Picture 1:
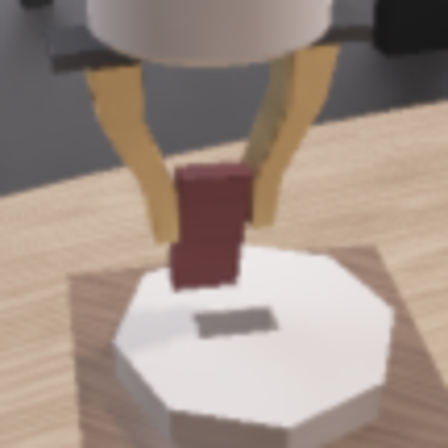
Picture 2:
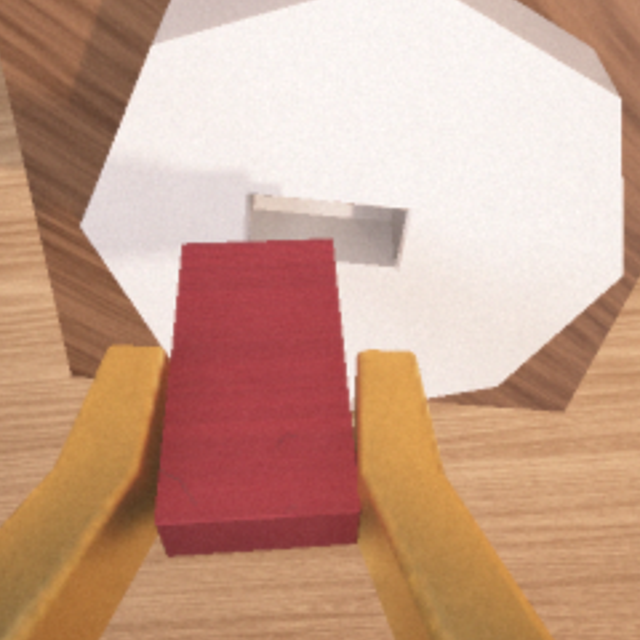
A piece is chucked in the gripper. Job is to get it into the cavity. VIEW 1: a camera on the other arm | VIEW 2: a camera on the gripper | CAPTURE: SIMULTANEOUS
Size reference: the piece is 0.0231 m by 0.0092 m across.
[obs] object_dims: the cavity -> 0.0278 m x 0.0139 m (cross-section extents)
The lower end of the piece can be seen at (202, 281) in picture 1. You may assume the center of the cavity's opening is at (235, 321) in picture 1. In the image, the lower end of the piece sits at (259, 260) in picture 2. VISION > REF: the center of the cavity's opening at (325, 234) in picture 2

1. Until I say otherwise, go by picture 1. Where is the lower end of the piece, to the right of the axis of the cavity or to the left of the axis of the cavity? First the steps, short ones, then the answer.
Tip at (202, 281), cavity at (235, 321)
Gap along the axis ≈ 14.8 mm
Pushed straight in, it lands at (202, 314)
Its miss has a component of 32.8 px left
Scale that way ≈ 2.82 px/mm
Offset = 32.8 / 2.82 = 11.6 mm
So: Left
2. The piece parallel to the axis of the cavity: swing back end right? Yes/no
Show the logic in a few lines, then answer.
Tip at (202, 281)
30 mm back along its center line: (209, 209)
If it were straight, that would be at (201, 207)
The difference has a component of 8.6 px right
At about 3.07 px/mm, that's 8.6 / 3.07 = 2.8 mm
Its back end leans asin(2.8 / 30) = 5° that way, so its tip points left
So: No
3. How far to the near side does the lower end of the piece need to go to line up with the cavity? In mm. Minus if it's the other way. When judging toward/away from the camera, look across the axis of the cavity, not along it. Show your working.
Picture 1: tip at (202, 281), cavity at (235, 321)
Picture 2: tip at (259, 260), cavity at (325, 234)
Let g be the gap along the axis, d the offset away from picture 1's camera, and s the offset to the right in picture 1
s ≈ -11.6 mm
In picture 1 it looks 13.6 mm out along the axis: 0.77 g + 0.63 d + 0.01 s = 13.6
In picture 2 it looks 4.4 mm out along the axis: 0.64 g - 0.75 d + 0.19 s = 4.4
Solving: g = 14.7 mm, d = 3.8 mm
So: 3.8
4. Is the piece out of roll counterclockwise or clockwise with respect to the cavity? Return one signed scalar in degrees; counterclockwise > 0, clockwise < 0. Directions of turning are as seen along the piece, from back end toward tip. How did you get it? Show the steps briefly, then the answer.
Across its tip, its midline runs from (169, 284) to (234, 278)
Matched to the cavity, that would run from (169, 282) to (235, 280)
So it's rolled about 5° counterclockwise
So: 5
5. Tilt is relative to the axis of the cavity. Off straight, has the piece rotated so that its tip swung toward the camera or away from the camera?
Away from the camera
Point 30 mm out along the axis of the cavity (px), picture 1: (236, 251)
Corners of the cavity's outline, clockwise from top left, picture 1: (193, 313), (270, 305), (278, 329), (199, 338)
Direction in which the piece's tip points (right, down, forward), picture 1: [-0.11, 0.69, 0.71]
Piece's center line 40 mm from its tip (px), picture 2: (260, 493)
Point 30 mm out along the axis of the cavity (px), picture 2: (322, 362)
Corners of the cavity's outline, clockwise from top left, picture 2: (249, 196), (408, 211), (394, 269), (247, 256)
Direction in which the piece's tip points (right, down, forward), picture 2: [-0.08, -0.74, 0.67]
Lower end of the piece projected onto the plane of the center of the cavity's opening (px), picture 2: (266, 204)
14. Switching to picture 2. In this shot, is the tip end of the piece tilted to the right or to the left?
It's tilted to the left.
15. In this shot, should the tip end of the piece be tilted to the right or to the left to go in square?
It should be tilted to the right.
